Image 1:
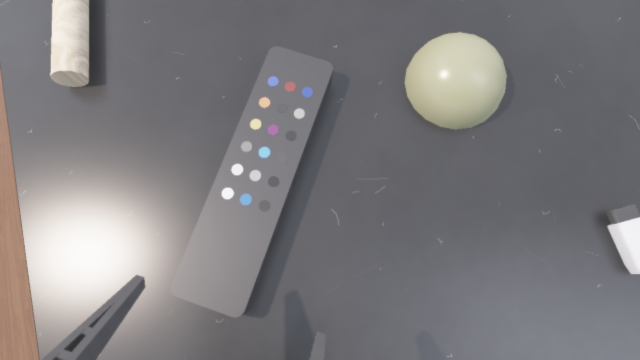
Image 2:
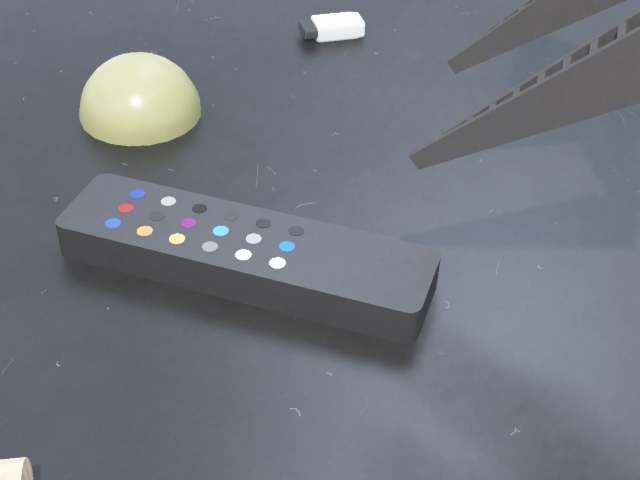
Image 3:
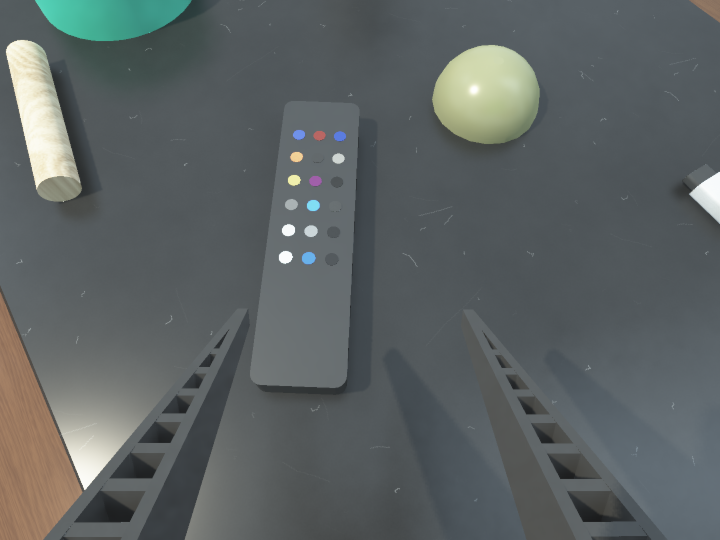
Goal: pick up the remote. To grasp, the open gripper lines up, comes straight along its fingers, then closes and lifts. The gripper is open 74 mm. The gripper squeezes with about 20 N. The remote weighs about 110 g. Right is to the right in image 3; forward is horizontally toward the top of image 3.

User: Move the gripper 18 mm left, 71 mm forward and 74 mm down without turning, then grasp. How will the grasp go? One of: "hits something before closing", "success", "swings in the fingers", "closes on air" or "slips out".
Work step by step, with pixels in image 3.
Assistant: Open fingertips: (254, 235) and (390, 236)
Their height above the table: 12 mm
Way in: clear.
The fingers overlap it by 14 mm from their tips.
Width at the pads: 45 mm
Once gripped, the pads press on it head-on.
Weight: about 110 g
Center of mass: (312, 233)
The pads can hold that.
Answer: success
